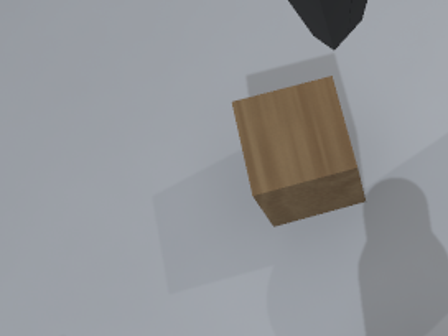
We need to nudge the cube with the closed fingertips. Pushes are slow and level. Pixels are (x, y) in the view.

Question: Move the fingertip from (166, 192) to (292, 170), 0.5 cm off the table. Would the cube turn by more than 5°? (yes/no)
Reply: no

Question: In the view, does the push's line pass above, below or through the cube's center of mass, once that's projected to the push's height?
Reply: Through it

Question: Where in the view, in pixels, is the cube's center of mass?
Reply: (301, 154)

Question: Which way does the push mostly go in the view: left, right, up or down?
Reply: right
